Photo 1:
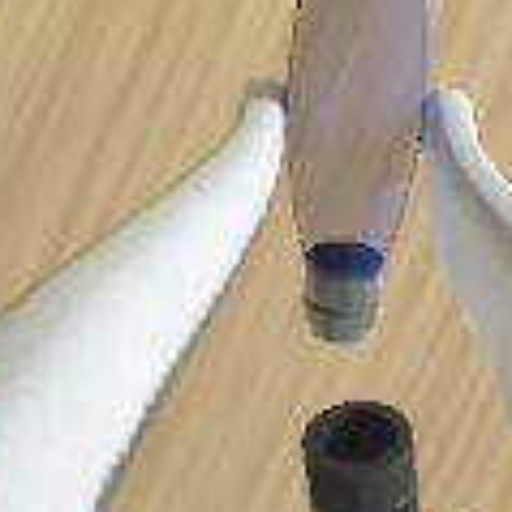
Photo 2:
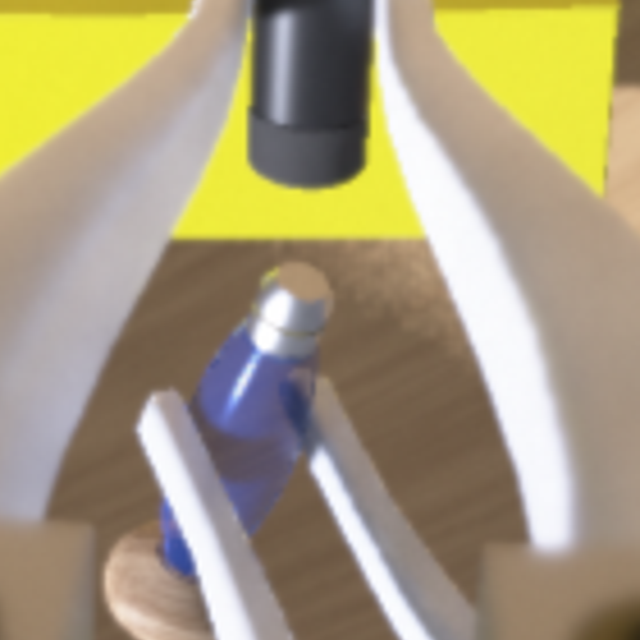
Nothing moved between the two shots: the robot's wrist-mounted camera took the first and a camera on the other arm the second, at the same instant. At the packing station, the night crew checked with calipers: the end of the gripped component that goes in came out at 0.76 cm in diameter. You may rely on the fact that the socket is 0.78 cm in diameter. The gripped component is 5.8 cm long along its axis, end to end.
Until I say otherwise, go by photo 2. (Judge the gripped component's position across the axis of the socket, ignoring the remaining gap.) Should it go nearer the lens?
Yes
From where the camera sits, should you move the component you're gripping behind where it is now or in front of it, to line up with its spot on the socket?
In front
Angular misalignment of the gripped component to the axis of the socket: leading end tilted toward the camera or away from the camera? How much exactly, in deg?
Toward, 10°
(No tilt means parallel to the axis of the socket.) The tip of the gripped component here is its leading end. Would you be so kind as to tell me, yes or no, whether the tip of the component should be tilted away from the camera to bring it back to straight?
Yes
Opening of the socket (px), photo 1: (357,436)
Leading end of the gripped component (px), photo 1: (339,331)
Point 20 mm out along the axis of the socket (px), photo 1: (343,295)
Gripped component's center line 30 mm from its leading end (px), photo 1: (359,45)
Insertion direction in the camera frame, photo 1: [0.07, 0.90, 0.44]
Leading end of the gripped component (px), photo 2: (302,281)
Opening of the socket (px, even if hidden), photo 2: (306,163)
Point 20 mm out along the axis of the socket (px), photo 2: (298,336)
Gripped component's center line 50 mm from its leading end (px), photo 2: (184,575)
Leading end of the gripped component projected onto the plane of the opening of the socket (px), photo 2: (308,156)
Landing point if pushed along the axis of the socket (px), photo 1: (349,428)
